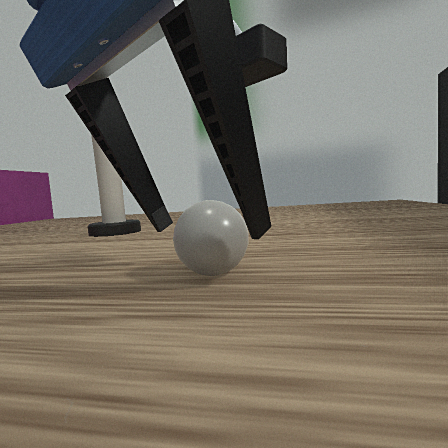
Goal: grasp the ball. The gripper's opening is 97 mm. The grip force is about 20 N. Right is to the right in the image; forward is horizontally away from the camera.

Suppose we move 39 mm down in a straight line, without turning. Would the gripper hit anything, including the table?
Yes
